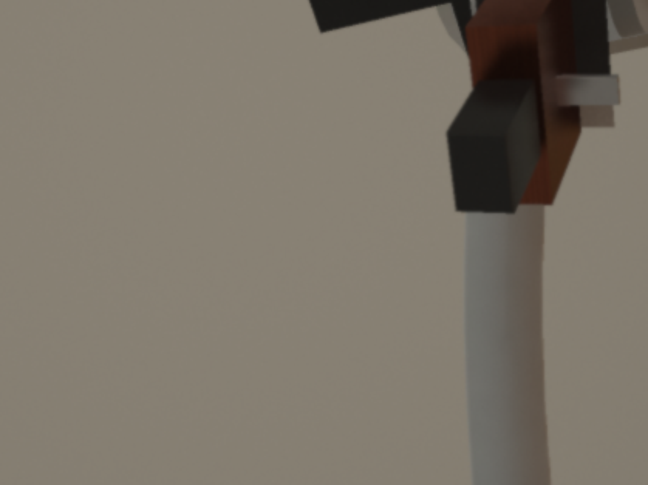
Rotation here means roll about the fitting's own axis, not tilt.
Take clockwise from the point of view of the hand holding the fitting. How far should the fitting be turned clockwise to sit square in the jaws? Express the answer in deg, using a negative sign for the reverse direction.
11
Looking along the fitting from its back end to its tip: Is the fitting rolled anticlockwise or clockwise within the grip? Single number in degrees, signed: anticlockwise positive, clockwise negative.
11
